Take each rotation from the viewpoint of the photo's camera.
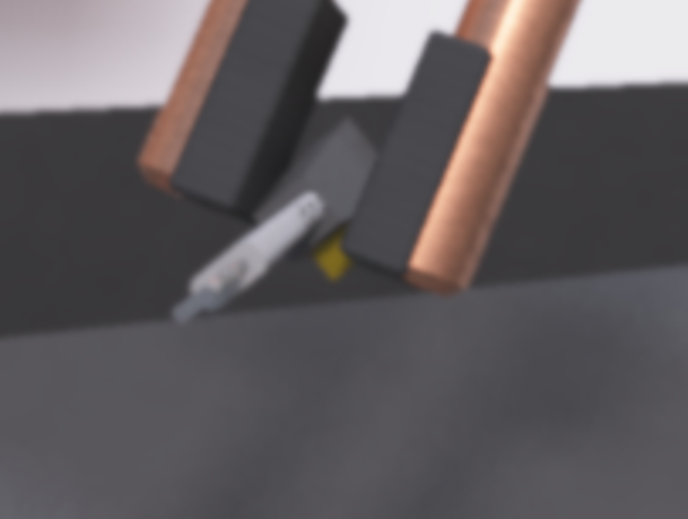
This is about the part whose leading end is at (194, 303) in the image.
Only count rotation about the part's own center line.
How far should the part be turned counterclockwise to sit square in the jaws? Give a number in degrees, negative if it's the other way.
30.5
